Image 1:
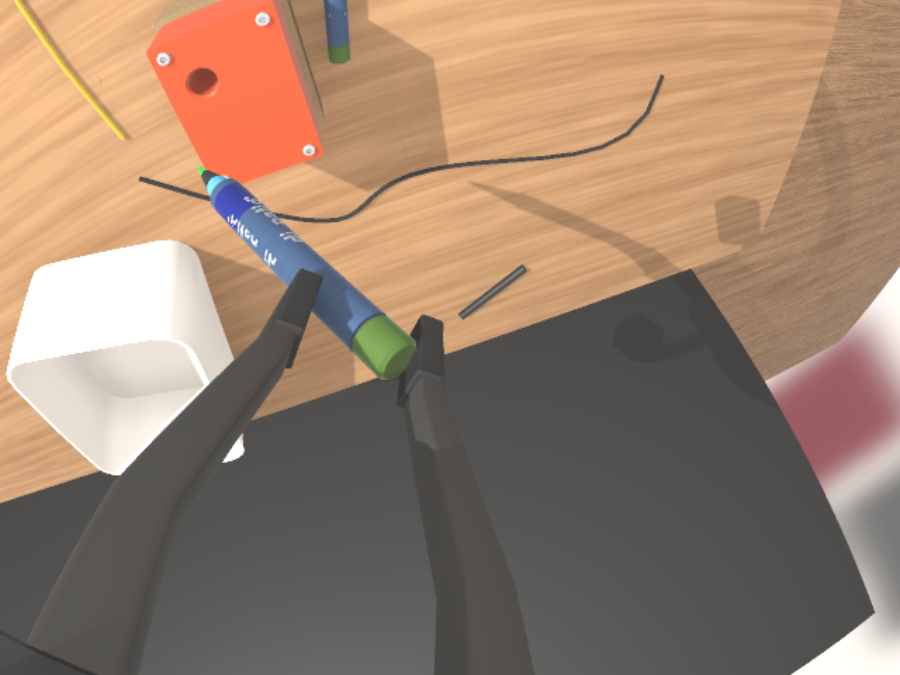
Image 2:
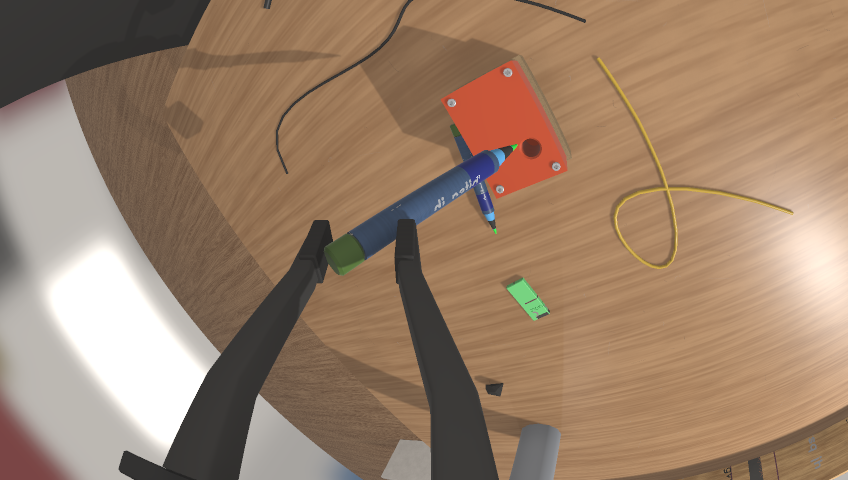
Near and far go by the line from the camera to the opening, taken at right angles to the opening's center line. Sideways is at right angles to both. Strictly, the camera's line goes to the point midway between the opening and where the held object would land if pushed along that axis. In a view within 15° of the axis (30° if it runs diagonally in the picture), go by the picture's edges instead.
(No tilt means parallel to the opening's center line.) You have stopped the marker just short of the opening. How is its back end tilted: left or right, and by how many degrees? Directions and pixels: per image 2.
Left, 26°
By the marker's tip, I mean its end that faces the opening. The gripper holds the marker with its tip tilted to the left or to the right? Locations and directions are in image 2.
The tip is tilted to the right.
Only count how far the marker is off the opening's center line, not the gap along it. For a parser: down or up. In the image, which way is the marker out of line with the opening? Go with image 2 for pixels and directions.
up
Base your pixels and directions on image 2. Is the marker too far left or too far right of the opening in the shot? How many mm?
Left, 5.1 mm
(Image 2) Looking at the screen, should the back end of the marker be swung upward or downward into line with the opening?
upward
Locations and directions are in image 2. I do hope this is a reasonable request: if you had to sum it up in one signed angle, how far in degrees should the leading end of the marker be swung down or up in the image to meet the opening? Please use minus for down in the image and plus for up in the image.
-11°
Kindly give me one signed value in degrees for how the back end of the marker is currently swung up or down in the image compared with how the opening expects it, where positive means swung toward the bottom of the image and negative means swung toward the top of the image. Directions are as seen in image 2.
+11°
